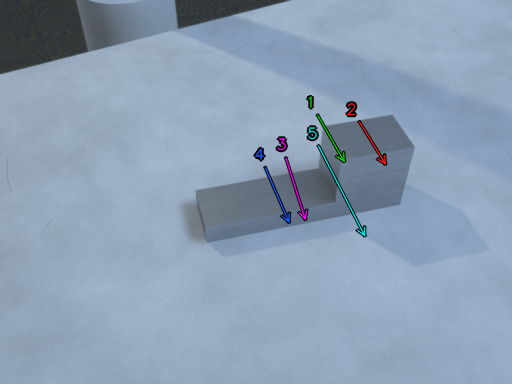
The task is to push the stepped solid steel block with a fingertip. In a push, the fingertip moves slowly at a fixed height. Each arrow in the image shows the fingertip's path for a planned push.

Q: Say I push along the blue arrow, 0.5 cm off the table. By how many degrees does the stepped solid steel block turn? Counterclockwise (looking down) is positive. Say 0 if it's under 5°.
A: 41
